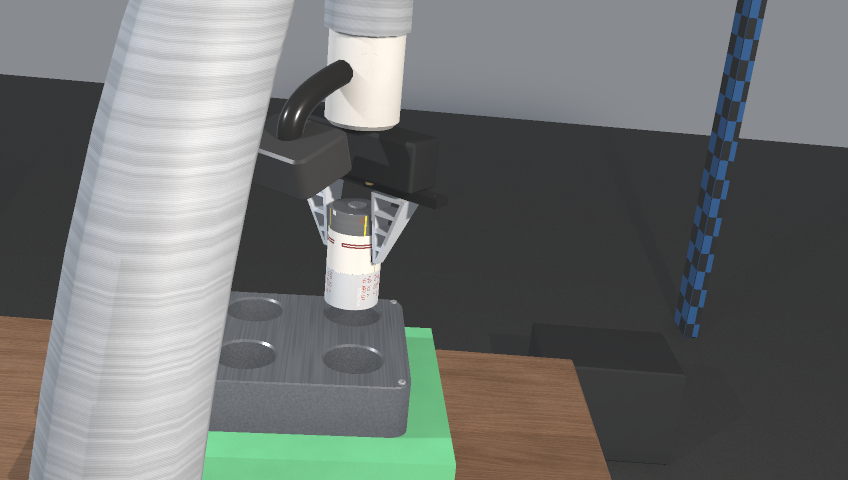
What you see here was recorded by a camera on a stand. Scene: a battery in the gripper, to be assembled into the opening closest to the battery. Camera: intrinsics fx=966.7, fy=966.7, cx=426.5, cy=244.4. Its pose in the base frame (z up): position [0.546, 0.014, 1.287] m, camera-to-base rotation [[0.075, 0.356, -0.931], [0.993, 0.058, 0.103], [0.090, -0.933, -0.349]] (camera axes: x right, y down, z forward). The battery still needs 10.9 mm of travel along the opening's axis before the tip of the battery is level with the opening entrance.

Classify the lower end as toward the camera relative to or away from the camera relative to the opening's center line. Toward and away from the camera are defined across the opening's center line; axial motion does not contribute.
Toward
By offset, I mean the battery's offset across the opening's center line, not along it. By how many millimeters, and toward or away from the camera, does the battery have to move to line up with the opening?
3 mm away from the camera.
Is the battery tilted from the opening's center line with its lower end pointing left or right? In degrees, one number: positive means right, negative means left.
0
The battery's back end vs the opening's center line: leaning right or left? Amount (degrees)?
0°
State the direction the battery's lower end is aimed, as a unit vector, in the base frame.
[0.00, 0.00, -1.00]
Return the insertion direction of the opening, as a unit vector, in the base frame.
[0.00, 0.00, -1.00]
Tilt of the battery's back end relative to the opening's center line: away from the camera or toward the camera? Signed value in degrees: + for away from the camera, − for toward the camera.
0
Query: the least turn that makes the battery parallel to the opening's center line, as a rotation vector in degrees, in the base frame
[0, 0, 0]
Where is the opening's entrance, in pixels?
[352, 313]
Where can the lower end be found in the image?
[351, 299]
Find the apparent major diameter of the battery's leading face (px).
53 px
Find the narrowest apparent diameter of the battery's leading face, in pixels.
22 px
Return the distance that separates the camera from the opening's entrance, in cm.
60.8 cm
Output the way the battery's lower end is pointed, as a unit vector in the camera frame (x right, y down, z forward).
[-0.09, 0.93, 0.35]
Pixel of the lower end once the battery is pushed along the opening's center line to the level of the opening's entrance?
[350, 315]
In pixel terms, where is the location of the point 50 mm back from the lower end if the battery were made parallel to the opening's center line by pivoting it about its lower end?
[356, 223]
